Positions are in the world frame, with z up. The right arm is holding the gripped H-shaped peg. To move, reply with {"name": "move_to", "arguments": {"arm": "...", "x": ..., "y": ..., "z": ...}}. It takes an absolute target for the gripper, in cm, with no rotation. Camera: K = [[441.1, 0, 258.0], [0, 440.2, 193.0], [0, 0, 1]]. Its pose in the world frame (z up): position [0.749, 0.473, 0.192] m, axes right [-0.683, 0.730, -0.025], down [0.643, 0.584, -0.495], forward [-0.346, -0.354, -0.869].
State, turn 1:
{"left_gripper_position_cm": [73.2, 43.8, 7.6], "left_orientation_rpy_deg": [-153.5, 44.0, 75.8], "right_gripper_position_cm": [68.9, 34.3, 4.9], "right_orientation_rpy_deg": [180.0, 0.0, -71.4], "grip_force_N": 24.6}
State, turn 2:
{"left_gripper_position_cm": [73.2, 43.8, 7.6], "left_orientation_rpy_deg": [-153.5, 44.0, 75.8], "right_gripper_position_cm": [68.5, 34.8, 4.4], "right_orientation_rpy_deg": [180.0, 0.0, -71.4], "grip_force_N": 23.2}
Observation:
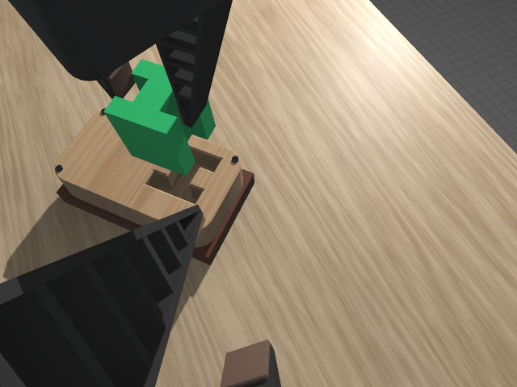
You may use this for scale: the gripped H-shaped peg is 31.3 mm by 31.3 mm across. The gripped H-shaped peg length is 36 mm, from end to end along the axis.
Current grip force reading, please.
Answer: 23.2 N
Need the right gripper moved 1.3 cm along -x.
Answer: {"name": "move_to", "arguments": {"arm": "right", "x": 67.2, "y": 34.8, "z": 4.4}}
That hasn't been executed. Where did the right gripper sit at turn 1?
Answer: [68.9, 34.3, 4.9]
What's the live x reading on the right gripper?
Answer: 68.5
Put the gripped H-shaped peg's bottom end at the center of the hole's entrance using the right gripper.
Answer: {"name": "move_to", "arguments": {"arm": "right", "x": 68.4, "y": 34.6, "z": 1.3}}
